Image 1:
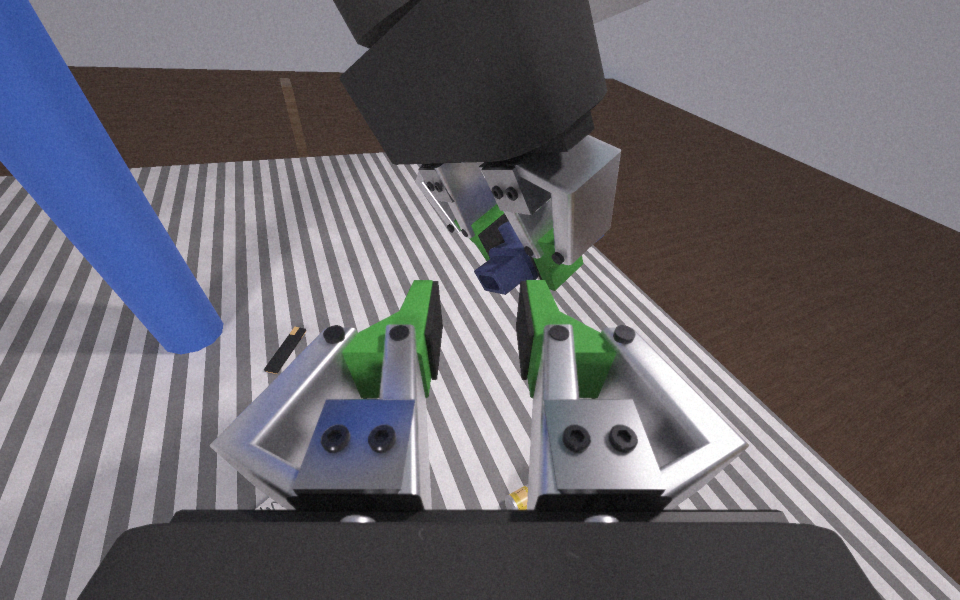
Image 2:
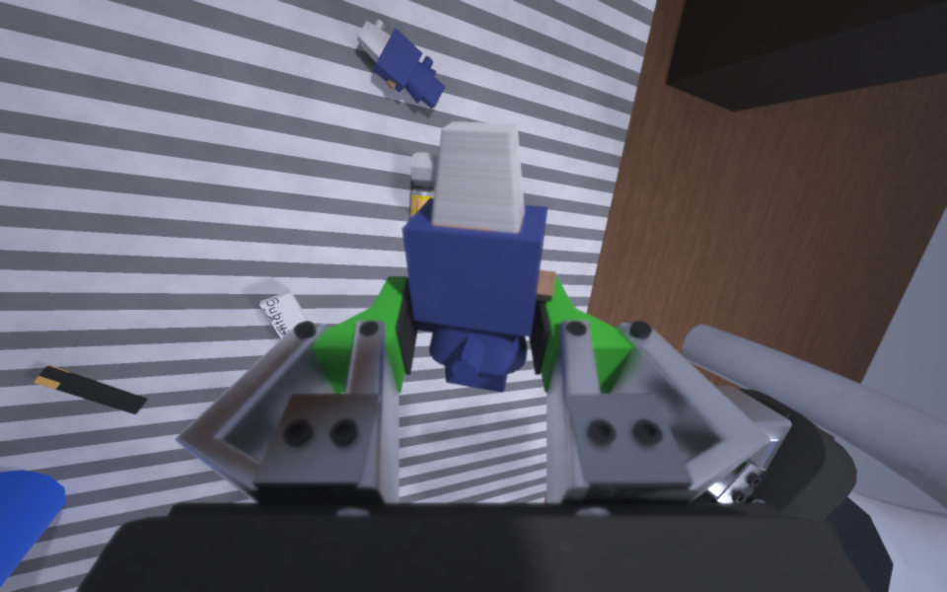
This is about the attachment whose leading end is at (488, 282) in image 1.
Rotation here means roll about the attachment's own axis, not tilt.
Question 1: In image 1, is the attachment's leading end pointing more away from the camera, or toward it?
Toward

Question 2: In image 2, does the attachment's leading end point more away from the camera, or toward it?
Away

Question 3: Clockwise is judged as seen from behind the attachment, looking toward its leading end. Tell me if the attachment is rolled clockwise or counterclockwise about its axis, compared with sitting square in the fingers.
Clockwise

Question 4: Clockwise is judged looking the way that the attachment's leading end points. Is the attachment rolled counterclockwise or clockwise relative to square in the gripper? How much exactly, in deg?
Clockwise, 13°

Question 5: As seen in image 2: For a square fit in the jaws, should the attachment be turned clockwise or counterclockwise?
Counterclockwise

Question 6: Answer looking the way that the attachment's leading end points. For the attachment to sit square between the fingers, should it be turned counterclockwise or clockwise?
Counterclockwise
